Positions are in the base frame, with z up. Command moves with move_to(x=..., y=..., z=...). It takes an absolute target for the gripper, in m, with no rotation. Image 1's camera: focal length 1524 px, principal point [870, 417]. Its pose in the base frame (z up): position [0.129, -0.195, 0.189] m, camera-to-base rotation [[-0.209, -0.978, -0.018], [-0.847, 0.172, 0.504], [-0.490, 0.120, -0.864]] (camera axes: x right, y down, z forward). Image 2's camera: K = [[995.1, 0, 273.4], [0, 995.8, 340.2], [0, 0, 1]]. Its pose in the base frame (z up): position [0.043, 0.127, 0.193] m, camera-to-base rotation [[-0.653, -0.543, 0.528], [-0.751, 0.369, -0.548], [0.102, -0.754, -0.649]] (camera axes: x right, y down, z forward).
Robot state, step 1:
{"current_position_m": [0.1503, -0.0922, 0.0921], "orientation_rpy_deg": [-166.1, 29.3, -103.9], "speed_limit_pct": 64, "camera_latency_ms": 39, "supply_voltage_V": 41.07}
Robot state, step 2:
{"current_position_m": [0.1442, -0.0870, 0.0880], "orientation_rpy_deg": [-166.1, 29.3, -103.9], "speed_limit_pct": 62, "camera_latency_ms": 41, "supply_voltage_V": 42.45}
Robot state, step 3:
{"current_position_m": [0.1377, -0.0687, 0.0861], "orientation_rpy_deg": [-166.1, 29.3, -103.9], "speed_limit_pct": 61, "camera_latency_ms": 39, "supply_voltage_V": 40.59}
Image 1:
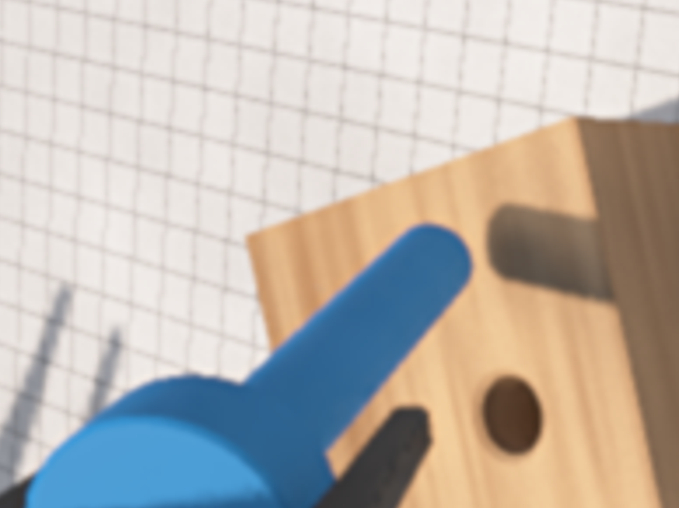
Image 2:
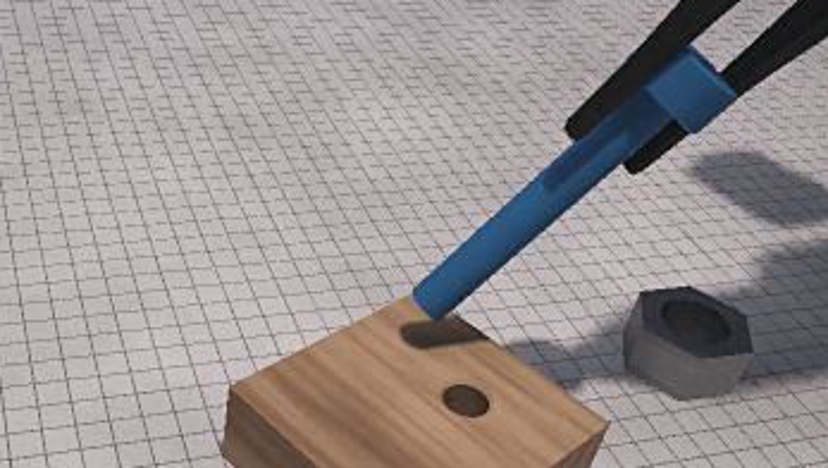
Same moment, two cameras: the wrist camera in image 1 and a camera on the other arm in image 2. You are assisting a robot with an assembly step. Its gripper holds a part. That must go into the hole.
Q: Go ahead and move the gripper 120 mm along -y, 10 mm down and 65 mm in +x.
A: move_to(x=0.2027, y=-0.1887, z=0.0761)
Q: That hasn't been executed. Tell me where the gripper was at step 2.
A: [0.1442, -0.0870, 0.0880]
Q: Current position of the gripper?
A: [0.1377, -0.0687, 0.0861]
